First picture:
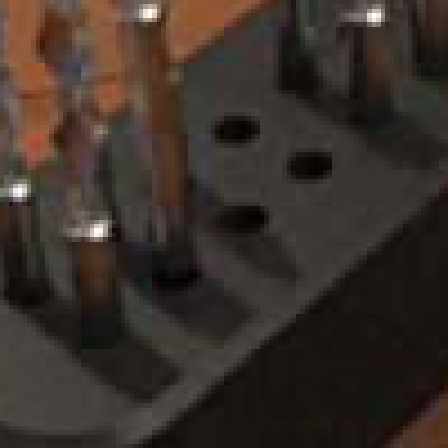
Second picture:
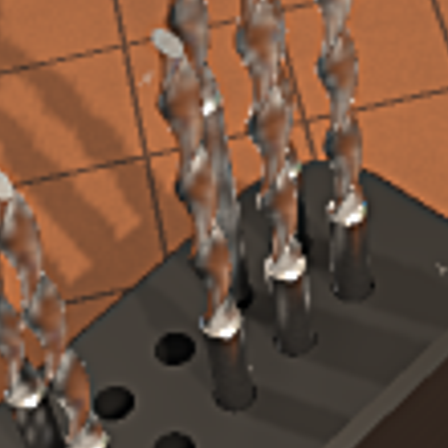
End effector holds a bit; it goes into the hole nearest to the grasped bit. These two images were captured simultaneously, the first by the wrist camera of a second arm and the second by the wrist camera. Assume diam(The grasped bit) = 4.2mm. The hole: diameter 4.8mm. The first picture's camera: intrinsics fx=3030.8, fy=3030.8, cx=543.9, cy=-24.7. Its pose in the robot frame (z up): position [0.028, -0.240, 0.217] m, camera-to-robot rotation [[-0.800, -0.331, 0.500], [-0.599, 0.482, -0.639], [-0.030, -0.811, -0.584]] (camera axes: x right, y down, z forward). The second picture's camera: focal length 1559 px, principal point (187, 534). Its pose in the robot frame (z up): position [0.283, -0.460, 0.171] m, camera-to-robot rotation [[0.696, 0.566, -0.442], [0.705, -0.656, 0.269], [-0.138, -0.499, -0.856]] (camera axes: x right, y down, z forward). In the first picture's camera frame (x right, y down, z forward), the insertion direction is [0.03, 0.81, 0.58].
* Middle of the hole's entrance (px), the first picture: (175, 274)
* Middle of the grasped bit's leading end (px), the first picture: (175, 263)
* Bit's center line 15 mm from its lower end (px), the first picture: (157, 140)
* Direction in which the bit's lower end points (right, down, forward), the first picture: [0.04, 0.81, 0.58]
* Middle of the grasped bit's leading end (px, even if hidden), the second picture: (232, 291)
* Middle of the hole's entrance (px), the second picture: (234, 296)
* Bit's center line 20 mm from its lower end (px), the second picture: (212, 170)
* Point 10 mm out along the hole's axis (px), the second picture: (224, 239)
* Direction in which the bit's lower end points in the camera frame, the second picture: [0.13, 0.50, 0.86]
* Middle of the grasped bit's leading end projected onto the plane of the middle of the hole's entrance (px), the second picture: (233, 297)
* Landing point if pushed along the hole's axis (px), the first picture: (176, 273)
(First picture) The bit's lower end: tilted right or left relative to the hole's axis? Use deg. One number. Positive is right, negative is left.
0
